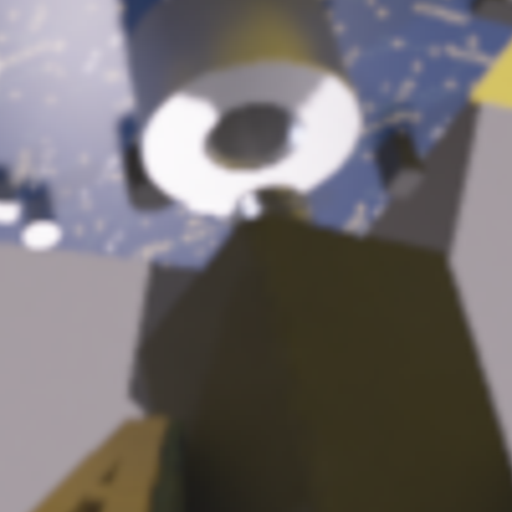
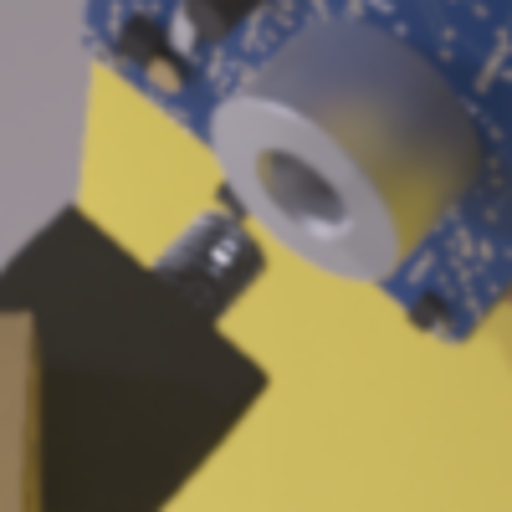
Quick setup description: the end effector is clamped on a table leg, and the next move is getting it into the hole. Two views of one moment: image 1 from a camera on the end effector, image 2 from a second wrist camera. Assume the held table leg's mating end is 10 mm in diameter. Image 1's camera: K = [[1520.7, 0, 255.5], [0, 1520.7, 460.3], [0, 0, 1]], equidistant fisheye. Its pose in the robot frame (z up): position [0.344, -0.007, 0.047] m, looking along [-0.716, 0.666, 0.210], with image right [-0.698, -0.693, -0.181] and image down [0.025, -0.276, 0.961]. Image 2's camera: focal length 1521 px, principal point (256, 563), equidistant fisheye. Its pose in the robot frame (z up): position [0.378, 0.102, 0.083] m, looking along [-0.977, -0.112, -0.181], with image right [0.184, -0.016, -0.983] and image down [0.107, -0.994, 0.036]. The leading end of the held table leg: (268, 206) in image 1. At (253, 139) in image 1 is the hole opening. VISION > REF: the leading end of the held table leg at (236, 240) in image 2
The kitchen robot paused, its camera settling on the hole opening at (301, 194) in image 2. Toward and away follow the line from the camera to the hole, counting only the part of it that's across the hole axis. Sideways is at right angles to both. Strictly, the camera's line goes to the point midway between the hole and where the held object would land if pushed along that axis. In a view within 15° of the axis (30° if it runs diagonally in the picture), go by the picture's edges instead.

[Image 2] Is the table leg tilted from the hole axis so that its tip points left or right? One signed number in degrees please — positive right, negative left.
0
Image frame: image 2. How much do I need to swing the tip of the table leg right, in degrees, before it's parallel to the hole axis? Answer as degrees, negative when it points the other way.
0
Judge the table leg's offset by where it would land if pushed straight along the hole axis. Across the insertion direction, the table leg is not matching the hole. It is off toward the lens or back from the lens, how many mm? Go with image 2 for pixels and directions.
Back from the lens, 1 mm.
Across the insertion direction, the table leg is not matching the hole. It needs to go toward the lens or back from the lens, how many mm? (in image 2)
Toward the lens, 1 mm.
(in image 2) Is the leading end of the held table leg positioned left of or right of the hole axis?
Left
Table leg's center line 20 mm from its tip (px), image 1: (303, 345)
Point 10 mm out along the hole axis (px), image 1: (269, 202)
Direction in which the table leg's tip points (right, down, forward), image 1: [-0.19, -0.86, 0.48]
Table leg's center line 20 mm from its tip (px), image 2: (115, 367)
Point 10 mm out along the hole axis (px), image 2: (244, 254)
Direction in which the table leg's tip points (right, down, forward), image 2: [0.63, -0.73, 0.27]
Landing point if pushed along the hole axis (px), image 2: (287, 187)
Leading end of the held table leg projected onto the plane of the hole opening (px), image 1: (253, 150)
